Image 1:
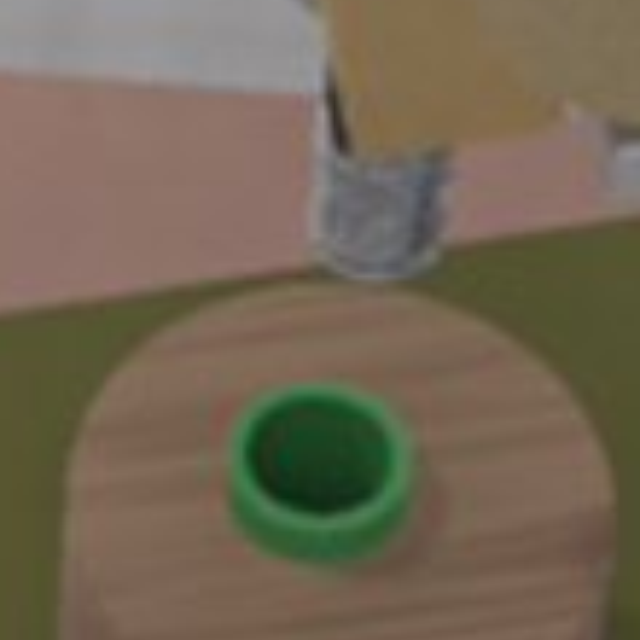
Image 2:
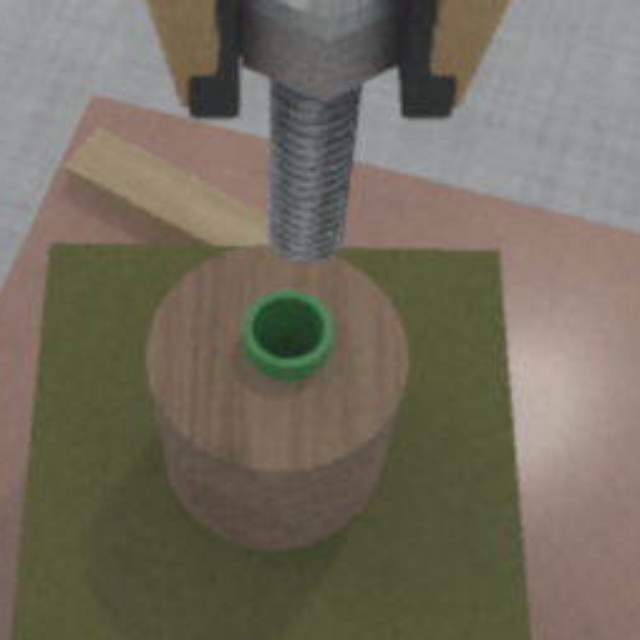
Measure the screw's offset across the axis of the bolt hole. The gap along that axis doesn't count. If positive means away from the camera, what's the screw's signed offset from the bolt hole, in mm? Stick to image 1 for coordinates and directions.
+3 mm
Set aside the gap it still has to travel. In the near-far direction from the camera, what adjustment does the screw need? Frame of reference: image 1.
Move it nearer the camera.
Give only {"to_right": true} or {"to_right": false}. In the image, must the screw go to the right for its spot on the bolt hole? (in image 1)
{"to_right": false}
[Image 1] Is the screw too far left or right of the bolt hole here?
right
